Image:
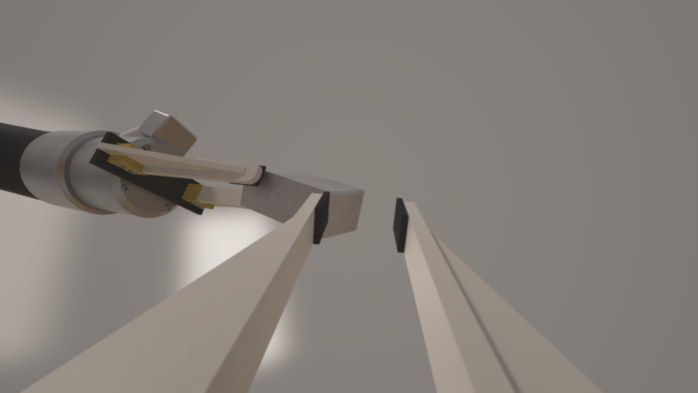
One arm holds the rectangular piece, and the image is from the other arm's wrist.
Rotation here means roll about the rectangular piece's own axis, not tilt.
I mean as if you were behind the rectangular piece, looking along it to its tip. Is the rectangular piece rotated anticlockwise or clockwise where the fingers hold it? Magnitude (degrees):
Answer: clockwise, 28 degrees
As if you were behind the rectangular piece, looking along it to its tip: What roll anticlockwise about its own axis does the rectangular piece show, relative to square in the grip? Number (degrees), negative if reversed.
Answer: -28
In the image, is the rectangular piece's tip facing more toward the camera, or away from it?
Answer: toward
